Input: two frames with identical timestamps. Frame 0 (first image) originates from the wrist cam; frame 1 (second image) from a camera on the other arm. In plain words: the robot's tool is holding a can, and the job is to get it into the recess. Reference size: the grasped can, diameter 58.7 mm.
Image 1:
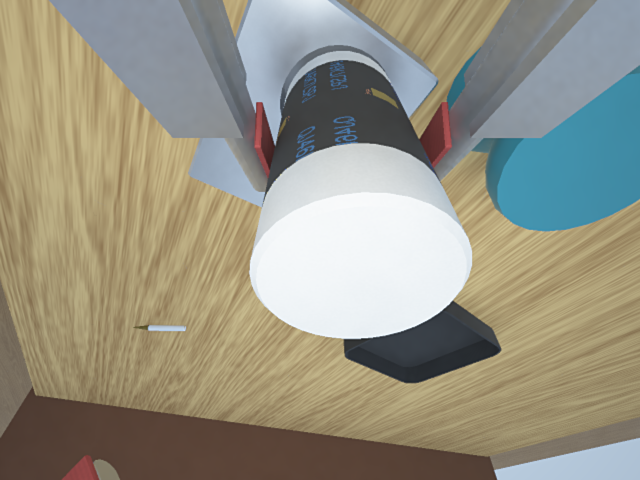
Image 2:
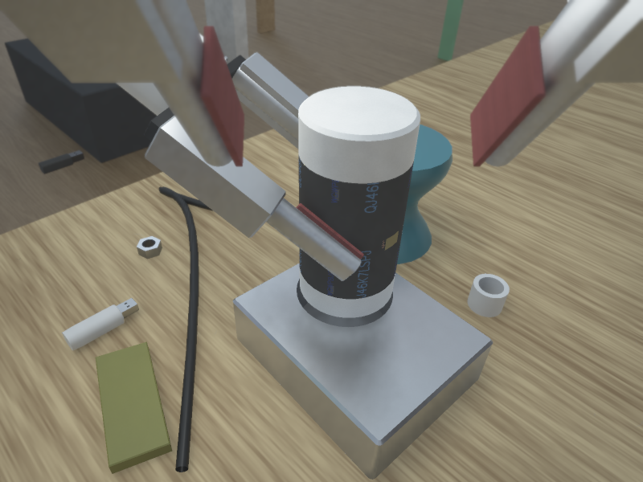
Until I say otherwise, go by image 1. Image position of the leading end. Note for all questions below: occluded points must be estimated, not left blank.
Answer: [339, 111]
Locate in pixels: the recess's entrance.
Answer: [336, 109]
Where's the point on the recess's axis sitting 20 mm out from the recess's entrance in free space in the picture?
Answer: [338, 125]
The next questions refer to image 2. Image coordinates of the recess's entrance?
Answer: [344, 290]
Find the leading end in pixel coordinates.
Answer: [345, 285]
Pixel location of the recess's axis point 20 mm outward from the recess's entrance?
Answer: [346, 266]
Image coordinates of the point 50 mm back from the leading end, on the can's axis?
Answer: [350, 222]
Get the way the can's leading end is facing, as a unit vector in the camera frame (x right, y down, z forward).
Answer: [-0.02, 0.77, 0.63]
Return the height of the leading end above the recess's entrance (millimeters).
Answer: 3.0 mm
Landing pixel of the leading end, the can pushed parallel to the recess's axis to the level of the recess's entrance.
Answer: [345, 288]
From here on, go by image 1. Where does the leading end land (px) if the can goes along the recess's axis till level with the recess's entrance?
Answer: [339, 109]
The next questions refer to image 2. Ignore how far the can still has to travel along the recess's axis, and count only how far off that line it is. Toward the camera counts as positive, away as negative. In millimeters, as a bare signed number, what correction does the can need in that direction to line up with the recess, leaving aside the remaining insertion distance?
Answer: 1.6
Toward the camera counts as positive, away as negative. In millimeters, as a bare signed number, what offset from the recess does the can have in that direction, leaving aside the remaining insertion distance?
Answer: -1.6
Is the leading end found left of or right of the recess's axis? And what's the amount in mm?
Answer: Right, 0.4 mm
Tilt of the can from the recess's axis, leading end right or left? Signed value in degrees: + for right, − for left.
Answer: +1
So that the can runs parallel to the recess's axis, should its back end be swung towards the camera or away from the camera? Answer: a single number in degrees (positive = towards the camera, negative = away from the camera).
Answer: 0
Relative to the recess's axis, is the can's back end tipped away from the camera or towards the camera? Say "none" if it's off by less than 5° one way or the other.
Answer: none
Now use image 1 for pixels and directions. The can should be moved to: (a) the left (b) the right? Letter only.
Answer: a
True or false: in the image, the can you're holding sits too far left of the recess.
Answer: False
